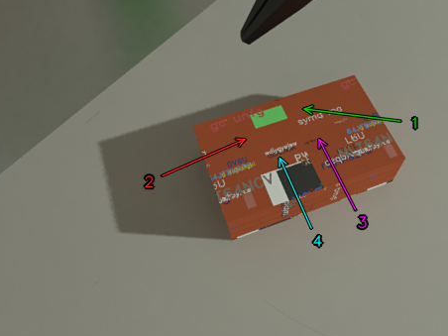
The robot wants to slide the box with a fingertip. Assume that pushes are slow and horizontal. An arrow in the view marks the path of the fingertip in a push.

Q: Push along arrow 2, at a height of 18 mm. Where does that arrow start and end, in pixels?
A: From (162, 175) to (244, 139)

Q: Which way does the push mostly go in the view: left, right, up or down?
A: right

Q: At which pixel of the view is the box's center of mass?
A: (295, 154)

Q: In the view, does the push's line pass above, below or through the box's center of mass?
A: Above it

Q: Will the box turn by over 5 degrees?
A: Yes
